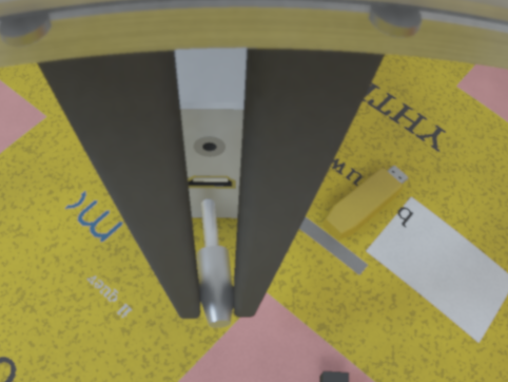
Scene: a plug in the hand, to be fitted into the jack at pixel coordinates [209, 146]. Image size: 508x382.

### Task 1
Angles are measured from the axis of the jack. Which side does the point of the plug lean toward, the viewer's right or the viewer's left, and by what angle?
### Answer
The viewer's left, 6°
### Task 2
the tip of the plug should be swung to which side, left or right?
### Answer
right
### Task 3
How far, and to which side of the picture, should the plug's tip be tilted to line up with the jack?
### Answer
6° to the right
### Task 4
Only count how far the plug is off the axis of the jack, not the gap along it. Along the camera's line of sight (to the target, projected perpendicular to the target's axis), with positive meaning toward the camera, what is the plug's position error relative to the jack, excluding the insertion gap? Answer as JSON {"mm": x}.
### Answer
{"mm": -11.6}
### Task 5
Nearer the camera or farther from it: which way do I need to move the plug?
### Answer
Nearer the camera.
